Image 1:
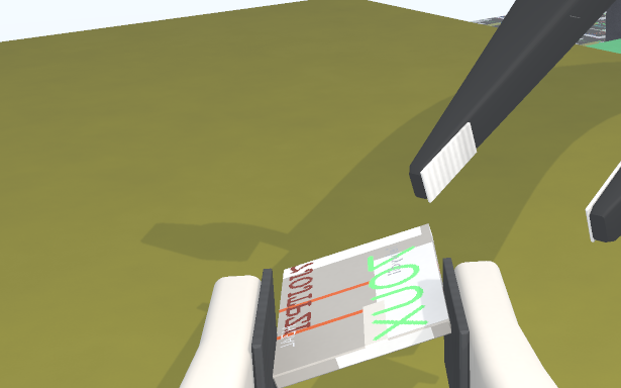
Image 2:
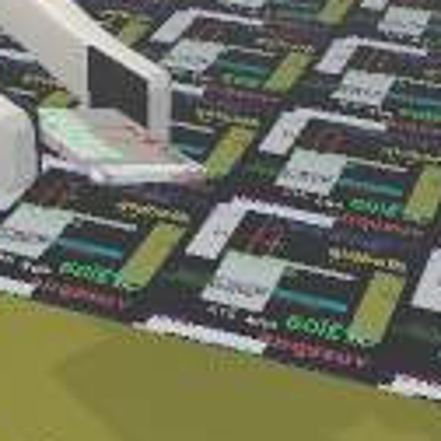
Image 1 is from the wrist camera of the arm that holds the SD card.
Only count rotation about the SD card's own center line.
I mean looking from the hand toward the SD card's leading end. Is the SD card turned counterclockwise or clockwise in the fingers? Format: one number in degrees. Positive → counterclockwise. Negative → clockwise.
16

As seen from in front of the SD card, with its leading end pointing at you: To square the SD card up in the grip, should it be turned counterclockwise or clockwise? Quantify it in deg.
counterclockwise, 16 deg

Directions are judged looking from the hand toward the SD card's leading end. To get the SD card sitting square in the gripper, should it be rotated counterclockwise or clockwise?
clockwise

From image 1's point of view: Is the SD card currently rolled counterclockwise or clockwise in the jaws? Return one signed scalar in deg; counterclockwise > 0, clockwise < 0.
16
